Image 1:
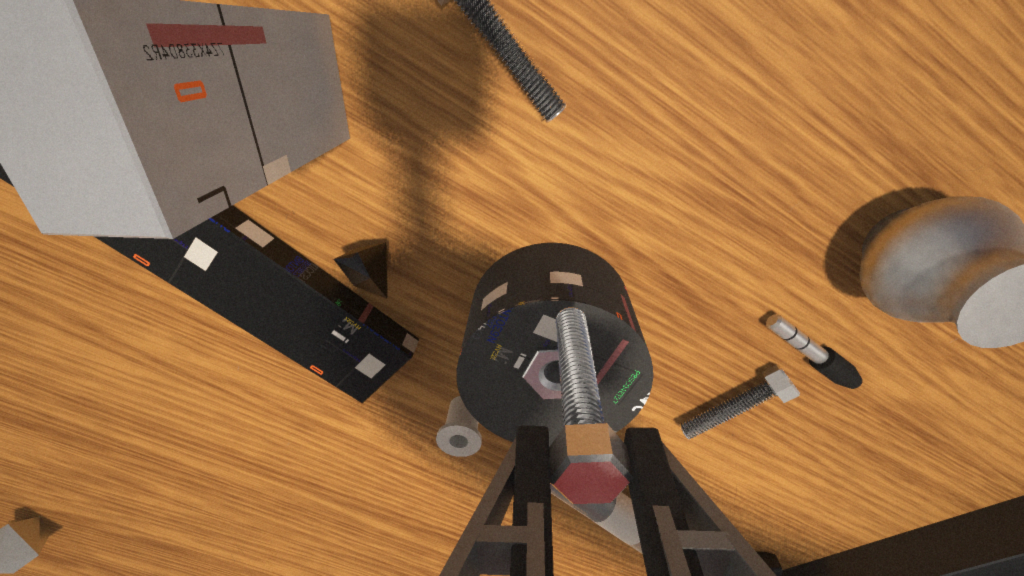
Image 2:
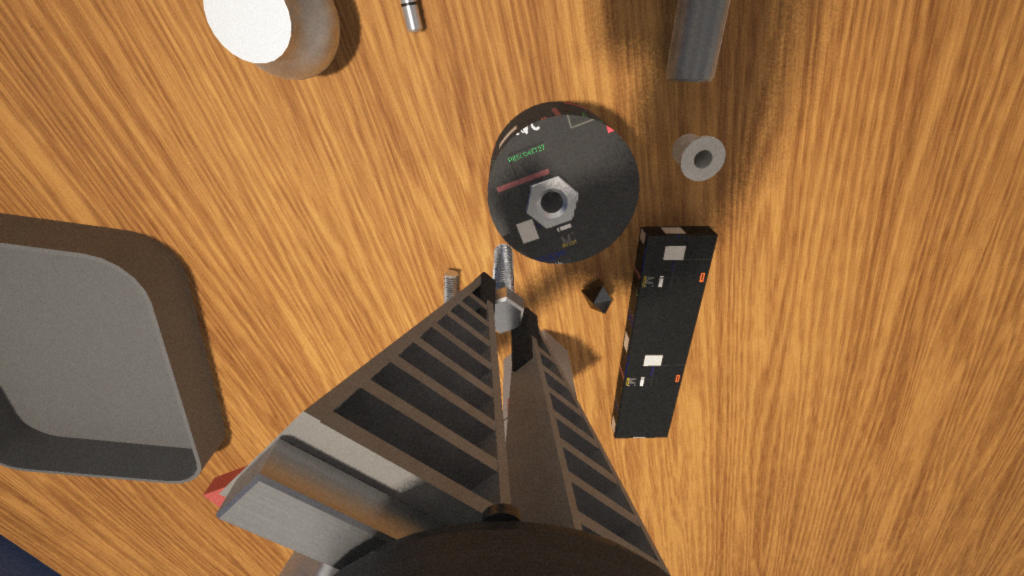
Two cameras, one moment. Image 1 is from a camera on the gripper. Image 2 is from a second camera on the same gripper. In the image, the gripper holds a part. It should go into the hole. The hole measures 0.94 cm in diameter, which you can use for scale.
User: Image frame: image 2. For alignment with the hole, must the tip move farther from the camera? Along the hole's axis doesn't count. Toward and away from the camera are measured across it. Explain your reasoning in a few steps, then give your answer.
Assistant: Image 2: tip at (503, 252), hole at (552, 203)
Image 1: tip at (570, 319), hole at (558, 375)
Let g be the gap along the axis, d the offset away from image 2's camera, and s the offset to the right in image 2
s ≈ -22.4 mm
In image 2 it looks 13.1 mm out along the axis: 0.34 g + 0.92 d + 0.17 s = 13.1
In image 1 it looks -14.4 mm out along the axis: 0.67 g - 0.51 d + 0.55 s = -14.4
Solving: g = 8.5 mm, d = 15.2 mm
Answer: no

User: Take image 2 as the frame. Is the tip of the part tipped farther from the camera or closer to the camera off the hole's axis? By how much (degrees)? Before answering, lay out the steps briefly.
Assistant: If it were straight, the part would be seen about 25° from end-on
It's seen about 25° from end-on
Its tail end leans 25 - 25 = 0°
Answer: 0 deg

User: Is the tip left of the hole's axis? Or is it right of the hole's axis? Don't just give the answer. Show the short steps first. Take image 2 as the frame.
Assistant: Tip at (503, 252), hole at (552, 203)
Gap along the axis ≈ 8.3 mm
Pushed straight in, it lands at (503, 243)
Its miss has a component of 53.0 px left
Scale that way ≈ 2.37 px/mm
Offset = 53.0 / 2.37 = 22.4 mm
Answer: left
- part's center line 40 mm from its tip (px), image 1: (586, 442)
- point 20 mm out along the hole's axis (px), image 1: (562, 425)
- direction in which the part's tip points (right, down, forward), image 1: [0.04, -0.51, 0.86]
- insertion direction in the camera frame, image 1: [0.04, -0.51, 0.86]
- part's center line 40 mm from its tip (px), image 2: (503, 302)
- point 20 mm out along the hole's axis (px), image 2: (557, 221)
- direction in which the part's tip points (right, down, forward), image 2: [-0.01, -0.51, 0.86]
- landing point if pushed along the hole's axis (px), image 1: (568, 302)
